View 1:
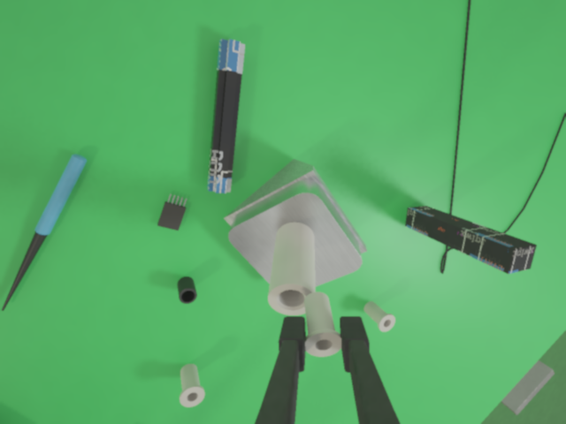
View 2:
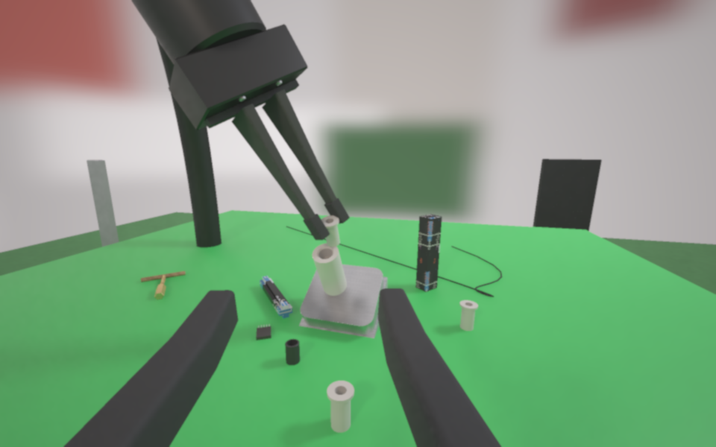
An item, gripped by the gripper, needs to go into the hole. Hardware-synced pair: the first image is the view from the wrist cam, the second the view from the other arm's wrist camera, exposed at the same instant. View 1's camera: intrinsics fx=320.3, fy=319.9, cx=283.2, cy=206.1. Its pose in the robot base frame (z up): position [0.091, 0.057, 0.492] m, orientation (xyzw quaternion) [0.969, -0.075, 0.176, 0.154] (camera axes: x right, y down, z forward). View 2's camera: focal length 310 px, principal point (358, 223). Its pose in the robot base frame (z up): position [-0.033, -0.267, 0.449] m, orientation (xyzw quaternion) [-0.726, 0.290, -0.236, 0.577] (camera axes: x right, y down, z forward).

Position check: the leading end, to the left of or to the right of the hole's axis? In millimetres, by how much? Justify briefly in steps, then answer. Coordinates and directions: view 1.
Leading end at (316, 300), hole at (291, 300)
Gap along the axis ≈ 1.8 mm
Pushed straight in, it lands at (316, 297)
Its miss has a component of 24.7 px right
Scale that way ≈ 1.91 px/mm
Offset = 24.7 / 1.91 = 12.9 mm
Answer: Right, 12.9 mm
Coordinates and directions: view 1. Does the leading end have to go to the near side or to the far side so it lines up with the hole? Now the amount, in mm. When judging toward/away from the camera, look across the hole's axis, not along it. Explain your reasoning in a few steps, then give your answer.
View 1: leading end at (316, 300), hole at (291, 300)
View 2: leading end at (333, 242), hole at (325, 252)
Let g be the gap along the axis, d the offset away from view 1's camera, and s the offset to the right in view 1
s ≈ 12.9 mm
In view 1 it looks -0.6 mm out along the axis: 0.77 g + 0.63 d - 0.03 s = -0.6
In view 2 it looks 7.2 mm out along the axis: 0.7 g - 0.63 d + 0.33 s = 7.2
Solving: g = 1.9 mm, d = -2.6 mm
Answer: Far side, 2.6 mm
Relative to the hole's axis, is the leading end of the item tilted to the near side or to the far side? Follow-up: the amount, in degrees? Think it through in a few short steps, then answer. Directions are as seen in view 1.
Leading end at (316, 300)
20 mm back along its center line: (321, 333)
If it were straight, that would be at (317, 335)
The difference has a component of 1.4 px to the near side
At about 1.3 px/mm, that's 1.4 / 1.3 = 1.1 mm
Its back end leans asin(1.1 / 20) = 3° that way, so its leading end points to the far side
Answer: Far side, 3 deg
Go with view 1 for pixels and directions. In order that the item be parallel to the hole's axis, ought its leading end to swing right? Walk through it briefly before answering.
Leading end at (316, 300)
20 mm back along its center line: (321, 333)
If it were straight, that would be at (317, 335)
The difference has a component of 4.5 px right
At about 2.17 px/mm, that's 4.5 / 2.17 = 2.1 mm
Its back end leans asin(2.1 / 20) = 6° that way, so its leading end points left
Answer: Yes
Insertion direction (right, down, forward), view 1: [0.07, -0.56, 0.82]
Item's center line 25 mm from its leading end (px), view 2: (329, 221)
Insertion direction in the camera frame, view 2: [0.13, 0.73, 0.67]
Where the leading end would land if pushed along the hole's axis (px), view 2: (333, 243)
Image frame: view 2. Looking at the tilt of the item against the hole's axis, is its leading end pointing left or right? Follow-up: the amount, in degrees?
Left, 4 deg
